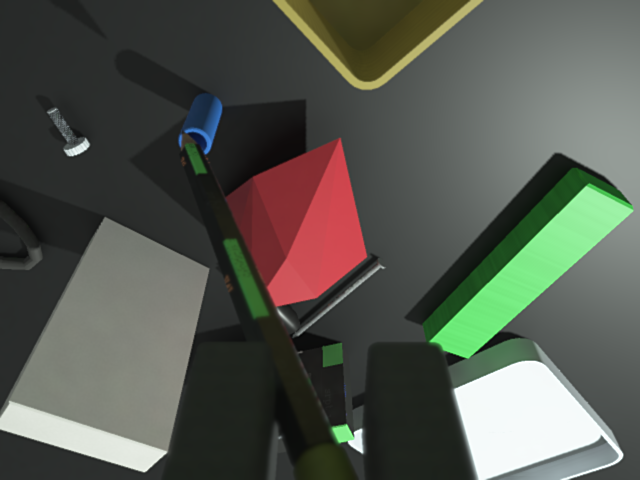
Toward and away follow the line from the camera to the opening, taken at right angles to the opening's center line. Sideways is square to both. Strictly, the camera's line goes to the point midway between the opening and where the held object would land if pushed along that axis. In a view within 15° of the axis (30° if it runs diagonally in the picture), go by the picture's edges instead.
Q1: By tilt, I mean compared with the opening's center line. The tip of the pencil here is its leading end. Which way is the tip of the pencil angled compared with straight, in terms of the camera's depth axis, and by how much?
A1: Away from the camera, 14°
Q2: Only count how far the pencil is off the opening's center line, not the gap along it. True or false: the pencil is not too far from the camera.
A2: True
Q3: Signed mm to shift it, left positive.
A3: -4.9 mm
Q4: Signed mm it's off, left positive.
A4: 4.9 mm
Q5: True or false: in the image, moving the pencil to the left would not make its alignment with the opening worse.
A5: False
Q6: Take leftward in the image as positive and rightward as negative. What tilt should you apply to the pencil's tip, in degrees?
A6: -16°
